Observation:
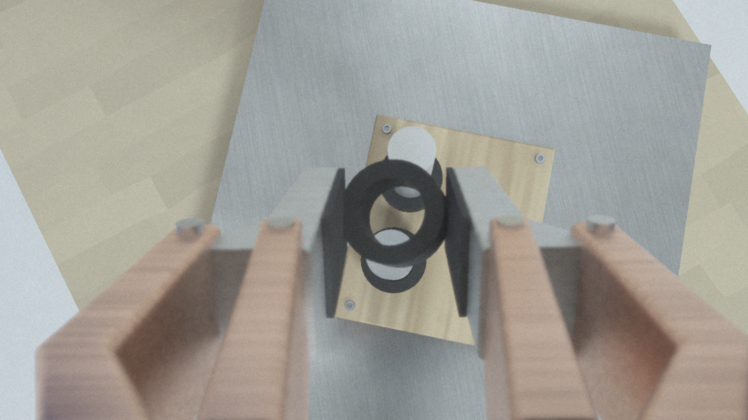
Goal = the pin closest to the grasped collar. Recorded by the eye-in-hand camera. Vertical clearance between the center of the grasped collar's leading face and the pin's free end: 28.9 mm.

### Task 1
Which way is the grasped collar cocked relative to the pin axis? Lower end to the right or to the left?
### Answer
Right
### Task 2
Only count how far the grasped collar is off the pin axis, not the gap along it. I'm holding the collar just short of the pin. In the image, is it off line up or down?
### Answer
up
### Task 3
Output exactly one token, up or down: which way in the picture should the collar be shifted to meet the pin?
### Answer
down
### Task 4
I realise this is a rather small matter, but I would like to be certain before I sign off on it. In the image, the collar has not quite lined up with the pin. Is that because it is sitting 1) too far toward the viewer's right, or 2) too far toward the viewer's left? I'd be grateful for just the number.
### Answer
1
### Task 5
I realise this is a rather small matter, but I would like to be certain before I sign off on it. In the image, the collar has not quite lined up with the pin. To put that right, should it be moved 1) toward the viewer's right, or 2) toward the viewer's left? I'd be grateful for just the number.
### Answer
2
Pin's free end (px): x=390, y=254
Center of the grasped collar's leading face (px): x=400, y=218
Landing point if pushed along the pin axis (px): x=401, y=228
